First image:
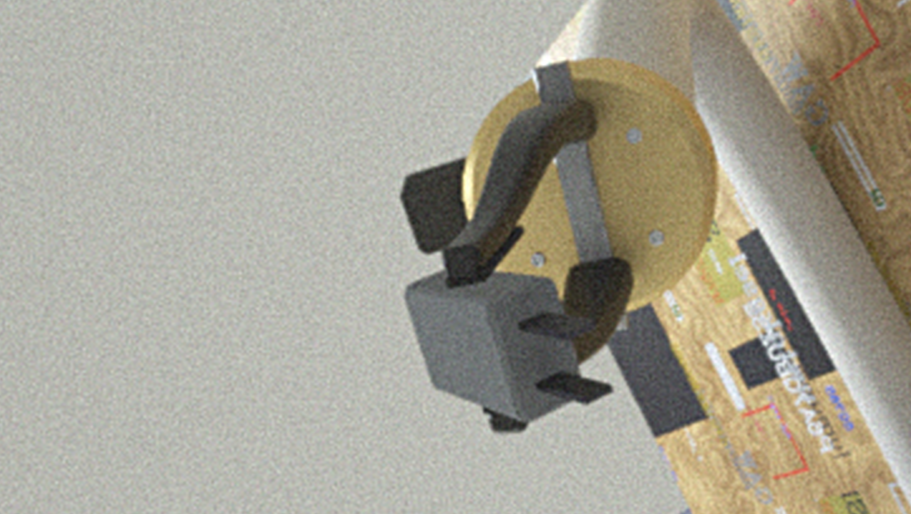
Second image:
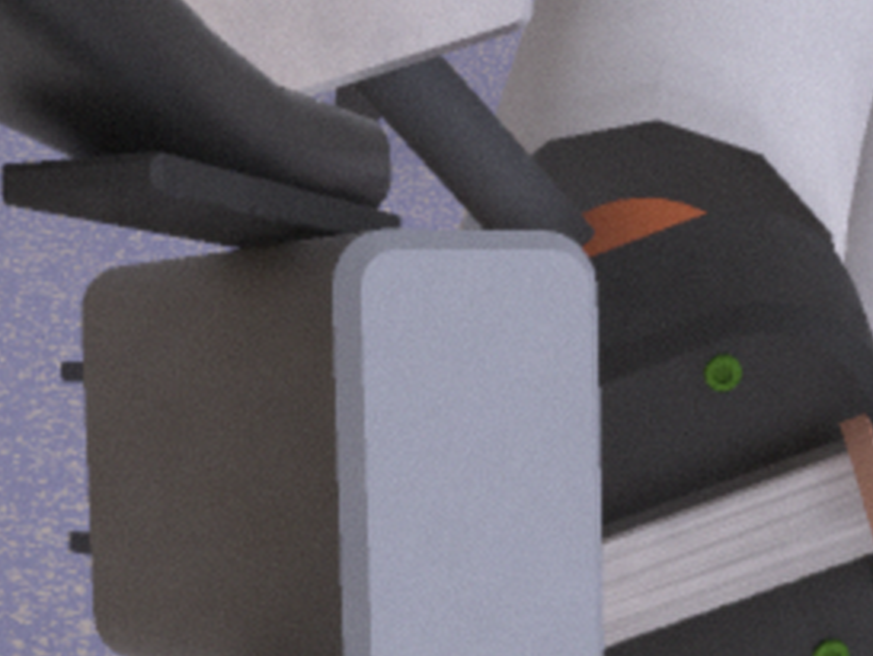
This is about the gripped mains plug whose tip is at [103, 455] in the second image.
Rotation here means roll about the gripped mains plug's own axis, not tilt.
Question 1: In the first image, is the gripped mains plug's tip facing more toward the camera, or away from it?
toward
